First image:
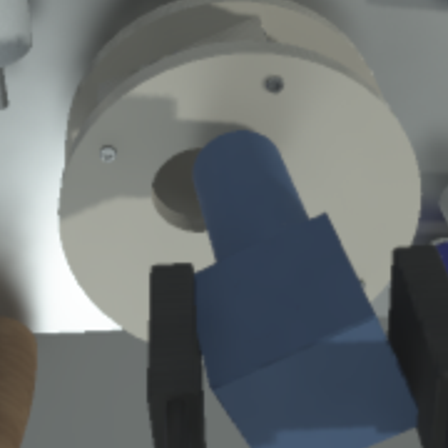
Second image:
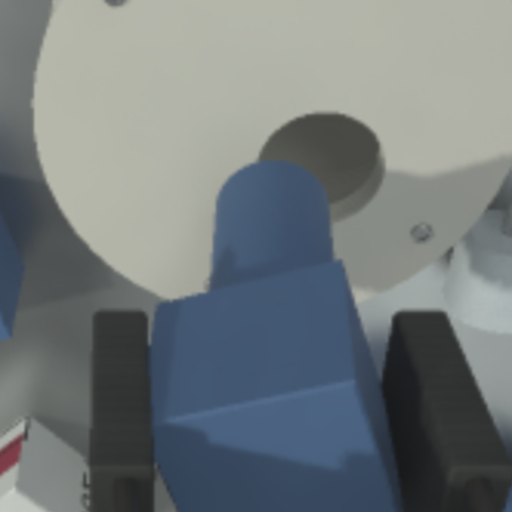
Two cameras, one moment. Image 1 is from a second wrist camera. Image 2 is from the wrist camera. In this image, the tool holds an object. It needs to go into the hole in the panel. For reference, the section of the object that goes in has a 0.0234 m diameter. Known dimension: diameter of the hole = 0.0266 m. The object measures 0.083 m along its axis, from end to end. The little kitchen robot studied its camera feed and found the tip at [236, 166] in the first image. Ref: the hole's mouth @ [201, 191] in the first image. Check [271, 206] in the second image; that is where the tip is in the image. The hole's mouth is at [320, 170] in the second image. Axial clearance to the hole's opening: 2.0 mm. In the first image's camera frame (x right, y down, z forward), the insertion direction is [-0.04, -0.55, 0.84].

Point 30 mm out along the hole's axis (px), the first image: [210, 259]
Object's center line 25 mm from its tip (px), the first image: [256, 222]
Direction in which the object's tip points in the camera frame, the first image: [-0.12, -0.55, 0.82]
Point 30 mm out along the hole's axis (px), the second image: [340, 248]
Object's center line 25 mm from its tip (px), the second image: [272, 270]
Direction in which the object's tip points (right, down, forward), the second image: [0.12, -0.52, 0.85]
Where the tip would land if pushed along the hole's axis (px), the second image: [271, 201]
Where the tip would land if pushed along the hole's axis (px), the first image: [235, 162]
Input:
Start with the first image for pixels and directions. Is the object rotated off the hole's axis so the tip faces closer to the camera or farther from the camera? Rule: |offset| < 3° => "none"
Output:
none
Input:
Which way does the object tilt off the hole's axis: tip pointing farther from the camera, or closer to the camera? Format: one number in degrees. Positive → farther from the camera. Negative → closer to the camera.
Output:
-1
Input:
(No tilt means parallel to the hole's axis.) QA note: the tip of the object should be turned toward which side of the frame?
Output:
Right
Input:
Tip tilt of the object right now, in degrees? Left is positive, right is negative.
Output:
+4°
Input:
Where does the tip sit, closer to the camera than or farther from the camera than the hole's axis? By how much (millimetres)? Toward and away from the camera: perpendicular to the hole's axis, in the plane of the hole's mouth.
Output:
6.8 mm closer
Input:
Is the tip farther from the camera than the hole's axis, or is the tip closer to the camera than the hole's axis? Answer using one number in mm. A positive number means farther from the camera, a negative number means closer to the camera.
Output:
-6.8
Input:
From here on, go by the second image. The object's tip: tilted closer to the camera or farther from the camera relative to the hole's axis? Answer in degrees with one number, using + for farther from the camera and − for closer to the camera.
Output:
2
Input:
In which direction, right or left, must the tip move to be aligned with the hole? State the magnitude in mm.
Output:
11.2 mm right
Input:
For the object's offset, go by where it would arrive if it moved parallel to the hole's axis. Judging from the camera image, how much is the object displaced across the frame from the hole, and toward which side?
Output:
11.2 mm toward the left
